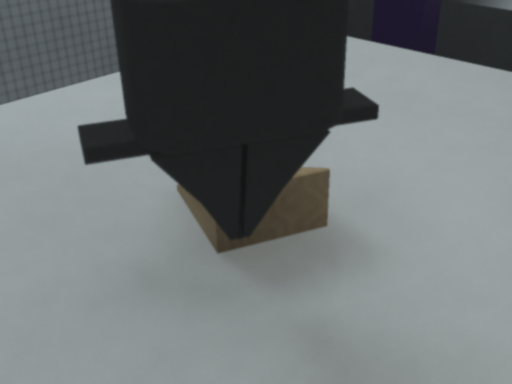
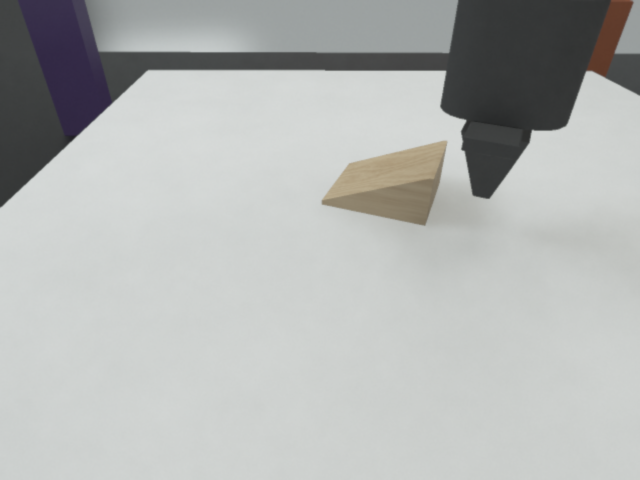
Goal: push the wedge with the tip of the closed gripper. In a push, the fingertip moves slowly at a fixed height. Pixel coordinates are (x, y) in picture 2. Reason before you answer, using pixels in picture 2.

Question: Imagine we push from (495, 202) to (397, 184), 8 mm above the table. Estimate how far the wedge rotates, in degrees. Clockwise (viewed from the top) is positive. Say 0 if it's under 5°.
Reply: Center of mass: (398, 181)
The line of the push goes through the center of mass.
That leaves almost no lever to turn it.
Answer: 0
